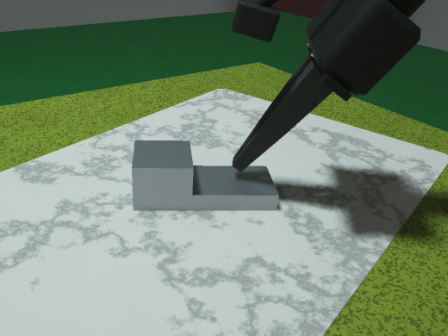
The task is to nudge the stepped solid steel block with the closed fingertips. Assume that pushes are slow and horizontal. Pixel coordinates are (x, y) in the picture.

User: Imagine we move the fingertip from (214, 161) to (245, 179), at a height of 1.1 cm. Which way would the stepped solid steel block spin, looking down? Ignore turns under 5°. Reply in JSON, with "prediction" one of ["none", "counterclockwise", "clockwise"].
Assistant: {"prediction": "clockwise"}
